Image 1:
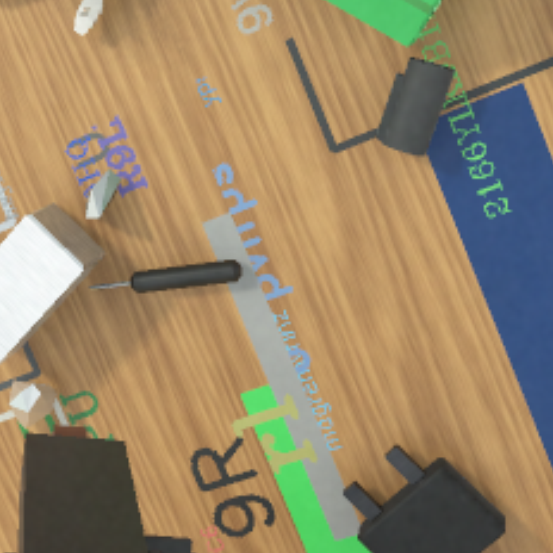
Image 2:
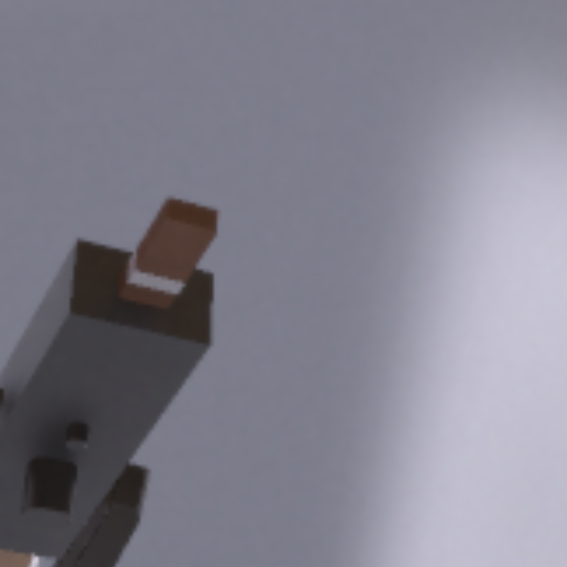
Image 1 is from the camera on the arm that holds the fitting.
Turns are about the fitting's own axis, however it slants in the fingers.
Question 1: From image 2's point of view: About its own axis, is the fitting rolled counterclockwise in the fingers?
Yes
